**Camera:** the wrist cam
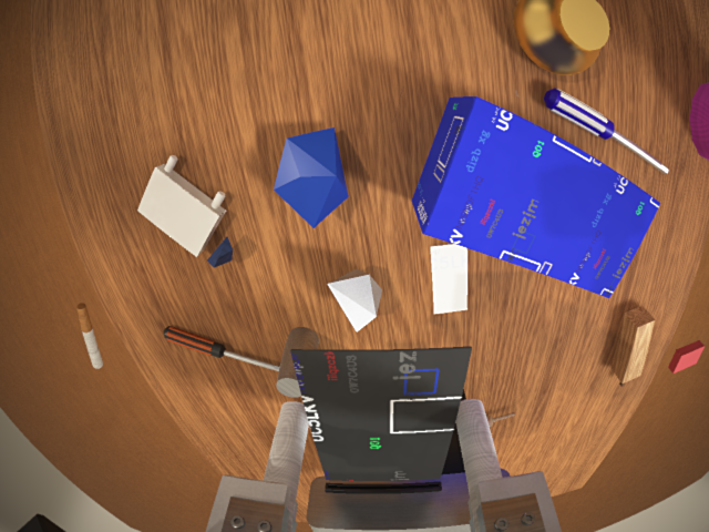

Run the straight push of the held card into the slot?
Yes. It's lined up and straight, so guide it straight in.
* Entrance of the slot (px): [383, 487]
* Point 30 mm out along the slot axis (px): [383, 459]
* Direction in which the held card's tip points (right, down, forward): [0.03, 0.89, 0.46]
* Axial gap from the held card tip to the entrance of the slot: 0.0085 m
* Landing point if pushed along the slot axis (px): [383, 487]
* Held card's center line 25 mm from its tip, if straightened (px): [382, 455]
